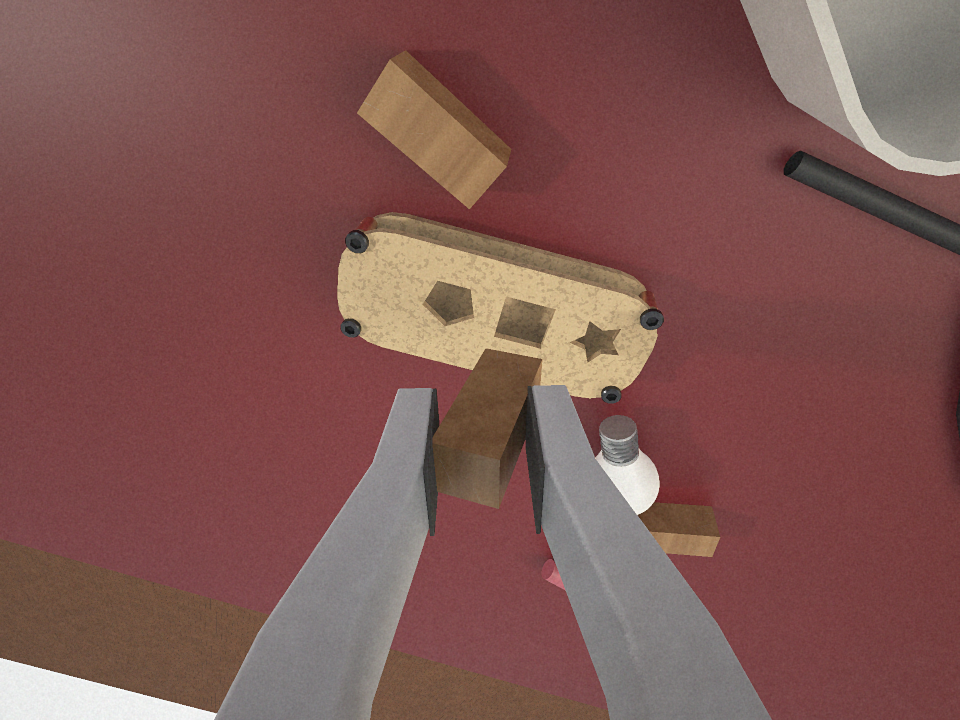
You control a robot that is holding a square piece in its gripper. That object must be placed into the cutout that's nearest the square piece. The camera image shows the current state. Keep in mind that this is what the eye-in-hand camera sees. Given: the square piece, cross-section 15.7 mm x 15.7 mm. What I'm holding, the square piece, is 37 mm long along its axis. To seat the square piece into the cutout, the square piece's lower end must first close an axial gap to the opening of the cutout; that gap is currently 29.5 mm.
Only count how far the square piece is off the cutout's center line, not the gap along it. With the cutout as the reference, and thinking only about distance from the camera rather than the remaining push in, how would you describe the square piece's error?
Closer to the camera than the target
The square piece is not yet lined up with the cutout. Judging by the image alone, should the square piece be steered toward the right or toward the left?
Toward the right
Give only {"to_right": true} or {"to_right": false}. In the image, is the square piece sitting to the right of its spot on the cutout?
{"to_right": false}
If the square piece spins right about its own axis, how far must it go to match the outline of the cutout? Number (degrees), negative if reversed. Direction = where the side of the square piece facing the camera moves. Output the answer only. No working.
+14
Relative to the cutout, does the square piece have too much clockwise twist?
No.
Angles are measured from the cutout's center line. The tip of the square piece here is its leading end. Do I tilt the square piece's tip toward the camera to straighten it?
Yes.
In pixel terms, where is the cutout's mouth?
(523,323)
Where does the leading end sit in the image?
(512,376)
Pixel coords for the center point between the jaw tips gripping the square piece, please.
(482,418)
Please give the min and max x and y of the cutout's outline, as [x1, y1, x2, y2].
[493, 296, 555, 348]
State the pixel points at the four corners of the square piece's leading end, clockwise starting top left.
(485,348), (542,359), (538,404), (485,393)
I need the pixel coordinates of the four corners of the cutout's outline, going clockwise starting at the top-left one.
(505,296), (555,309), (540,348), (493,336)
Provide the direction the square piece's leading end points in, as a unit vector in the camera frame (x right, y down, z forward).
[0.33, -0.56, 0.76]
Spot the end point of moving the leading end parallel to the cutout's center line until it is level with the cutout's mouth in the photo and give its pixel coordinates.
(519,317)
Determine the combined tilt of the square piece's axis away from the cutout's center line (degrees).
12°
